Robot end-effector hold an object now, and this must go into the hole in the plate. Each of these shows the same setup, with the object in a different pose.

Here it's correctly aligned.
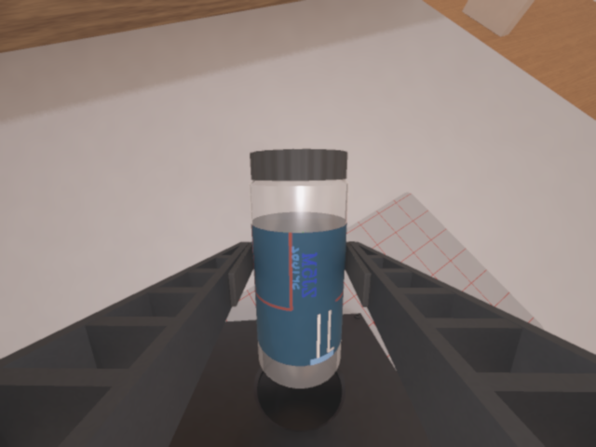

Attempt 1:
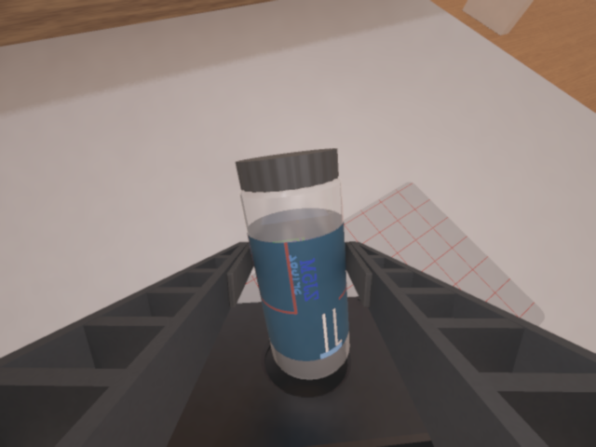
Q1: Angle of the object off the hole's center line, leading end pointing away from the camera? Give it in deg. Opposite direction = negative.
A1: +7
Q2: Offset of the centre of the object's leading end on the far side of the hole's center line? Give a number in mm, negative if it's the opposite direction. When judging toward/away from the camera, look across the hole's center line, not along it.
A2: 0
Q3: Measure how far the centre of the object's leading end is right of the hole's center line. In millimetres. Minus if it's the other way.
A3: +3
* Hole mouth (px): [305, 354]
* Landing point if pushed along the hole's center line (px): [310, 354]
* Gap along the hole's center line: 8 mm

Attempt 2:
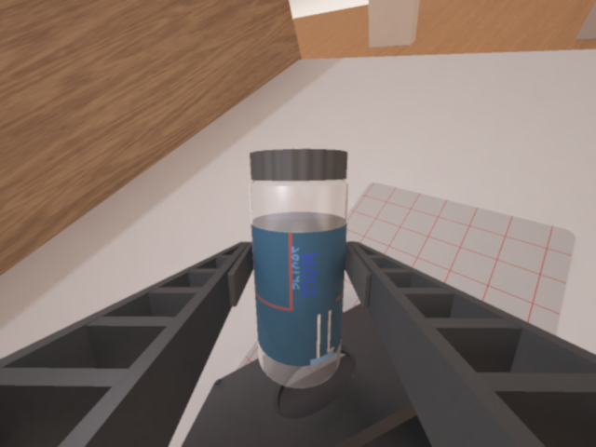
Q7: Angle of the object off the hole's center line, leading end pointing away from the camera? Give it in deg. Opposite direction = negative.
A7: +23
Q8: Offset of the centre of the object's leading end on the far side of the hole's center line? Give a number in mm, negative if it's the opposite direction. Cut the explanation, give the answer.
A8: -4
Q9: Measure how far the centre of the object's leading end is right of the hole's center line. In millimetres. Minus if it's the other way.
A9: -2
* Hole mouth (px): [313, 375]
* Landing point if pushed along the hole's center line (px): [313, 380]
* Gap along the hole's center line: 18 mm
